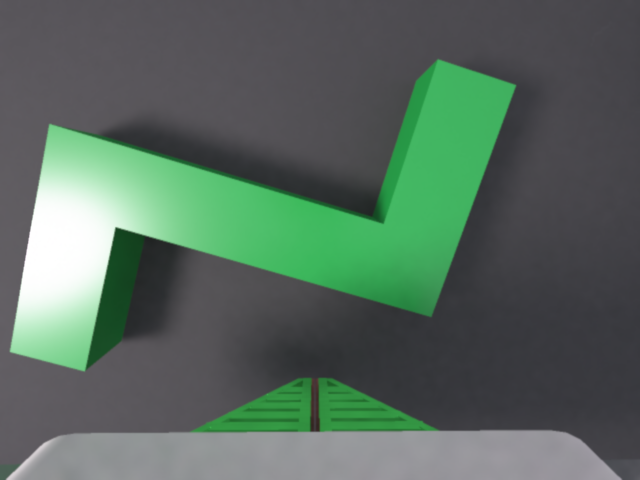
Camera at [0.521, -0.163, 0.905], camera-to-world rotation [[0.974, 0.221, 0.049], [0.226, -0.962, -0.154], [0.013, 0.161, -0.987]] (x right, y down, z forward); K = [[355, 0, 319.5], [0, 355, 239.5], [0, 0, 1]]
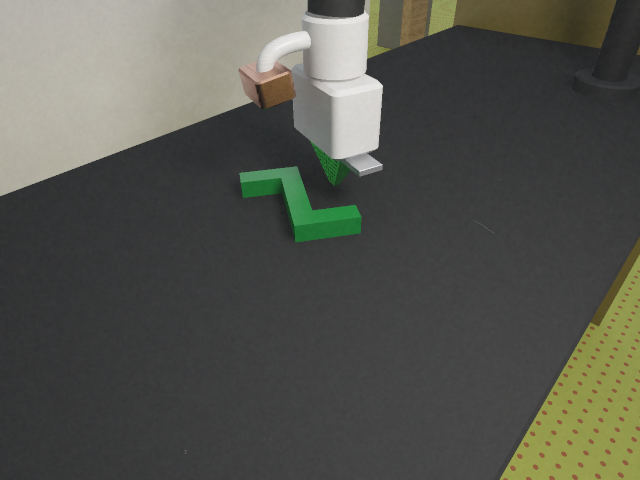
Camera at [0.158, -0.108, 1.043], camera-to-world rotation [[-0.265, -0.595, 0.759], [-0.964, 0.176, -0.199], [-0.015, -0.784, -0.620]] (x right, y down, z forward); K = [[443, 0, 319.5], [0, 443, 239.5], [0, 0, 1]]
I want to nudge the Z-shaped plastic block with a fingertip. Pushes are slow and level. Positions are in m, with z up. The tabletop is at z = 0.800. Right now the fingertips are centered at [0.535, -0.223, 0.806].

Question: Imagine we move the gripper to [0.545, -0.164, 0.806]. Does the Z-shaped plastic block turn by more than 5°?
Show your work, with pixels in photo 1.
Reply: The push goes from [315, 386] to [396, 205].
In photo 1, it goes mostly up.
The center of mass is at [256, 221].
The push's line passes right of the center of mass.
Pushing up, right of the center of mass, turns it counterclockwise.
Answer: Yes
